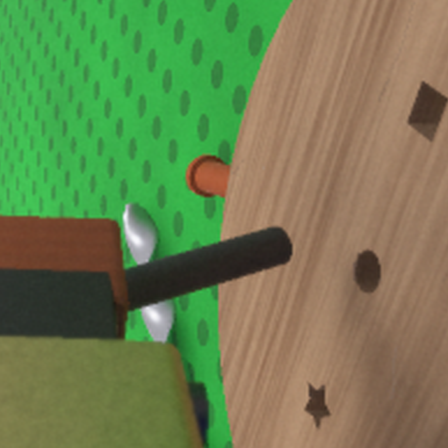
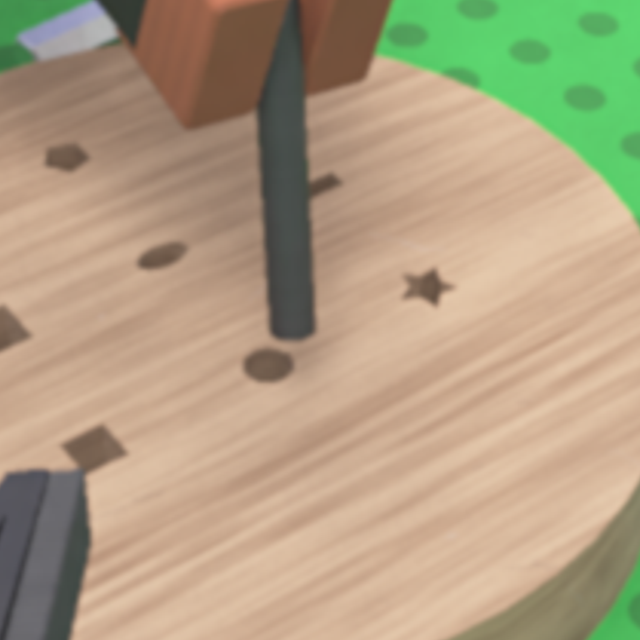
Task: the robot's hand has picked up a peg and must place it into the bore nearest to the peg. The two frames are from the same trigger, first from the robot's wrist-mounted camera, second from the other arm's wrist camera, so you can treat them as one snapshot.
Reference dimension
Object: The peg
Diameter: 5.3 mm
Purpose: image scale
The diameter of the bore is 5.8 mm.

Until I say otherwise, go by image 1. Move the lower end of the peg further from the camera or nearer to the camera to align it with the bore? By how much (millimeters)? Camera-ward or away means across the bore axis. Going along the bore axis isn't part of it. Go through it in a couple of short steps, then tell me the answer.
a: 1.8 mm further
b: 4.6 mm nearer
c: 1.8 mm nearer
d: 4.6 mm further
Image 1: leading end at (280, 244), bore at (366, 271)
Image 2: leading end at (292, 332), bore at (268, 364)
Let g be the gap along the axis, d the offset away from image 1's camera, and s the offset downward in image 1
s ≈ -3.6 mm
In image 1 it looks 10.9 mm out along the axis: 0.83 g + 0.55 d + 0.01 s = 10.9
In image 2 it looks 2.8 mm across the axis (right is positive): 0.92 d + 0.4 s = 2.8
Solving: g = 10.1 mm, d = 4.6 mm
Answer: b
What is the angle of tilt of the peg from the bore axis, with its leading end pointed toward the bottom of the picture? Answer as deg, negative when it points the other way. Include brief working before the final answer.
Leading end at (280, 244)
20 mm back along its center line: (155, 281)
If it were straight, that would be at (140, 243)
The difference has a component of 37.7 px toward the bottom of the picture
At about 7.82 px/mm, that's 37.7 / 7.82 = 4.8 mm
Its tail end leans asin(4.8 / 20) = 14° that way, so its leading end points toward the top of the picture
Answer: -14
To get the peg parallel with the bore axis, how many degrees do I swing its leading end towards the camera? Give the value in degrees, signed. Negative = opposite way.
9
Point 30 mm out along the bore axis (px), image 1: (154, 272)
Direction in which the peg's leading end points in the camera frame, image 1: [0.89, -0.24, 0.39]
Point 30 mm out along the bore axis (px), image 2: (267, 165)
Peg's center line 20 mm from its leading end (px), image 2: (284, 166)
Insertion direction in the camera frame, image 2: [-0.07, 0.77, 0.64]
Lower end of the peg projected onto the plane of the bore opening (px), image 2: (292, 396)
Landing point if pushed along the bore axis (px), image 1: (347, 245)
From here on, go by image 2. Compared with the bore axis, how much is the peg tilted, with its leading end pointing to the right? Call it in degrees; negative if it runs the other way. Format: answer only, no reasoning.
3
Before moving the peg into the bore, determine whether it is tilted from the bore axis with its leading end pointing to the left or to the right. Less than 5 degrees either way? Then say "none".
none
